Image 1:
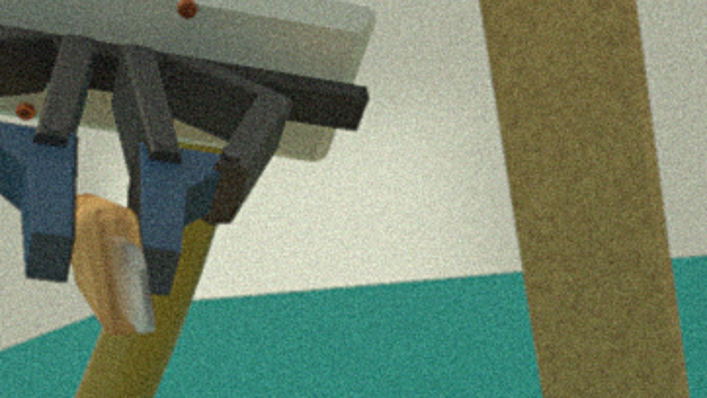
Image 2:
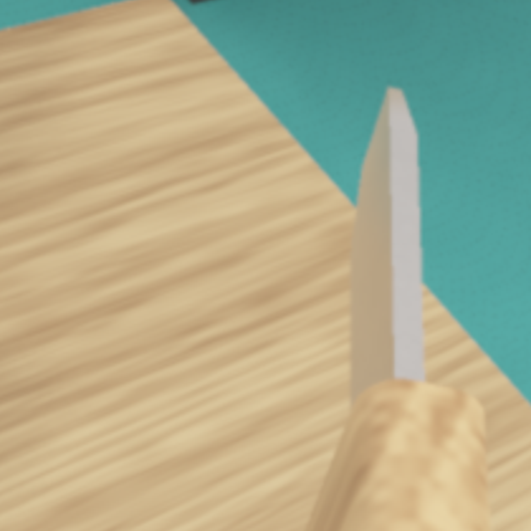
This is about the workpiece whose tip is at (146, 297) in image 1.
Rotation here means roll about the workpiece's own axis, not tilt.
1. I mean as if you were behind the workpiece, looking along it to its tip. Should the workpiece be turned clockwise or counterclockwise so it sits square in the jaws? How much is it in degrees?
16.3° counterclockwise

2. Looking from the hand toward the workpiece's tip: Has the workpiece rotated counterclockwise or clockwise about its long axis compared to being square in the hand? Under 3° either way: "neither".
Clockwise

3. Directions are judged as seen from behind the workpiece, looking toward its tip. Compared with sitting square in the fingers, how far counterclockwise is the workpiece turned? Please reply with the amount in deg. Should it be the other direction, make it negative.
-16.3

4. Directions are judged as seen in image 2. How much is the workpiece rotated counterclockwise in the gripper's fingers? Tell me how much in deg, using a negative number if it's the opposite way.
-16.3

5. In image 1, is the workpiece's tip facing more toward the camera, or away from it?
Toward
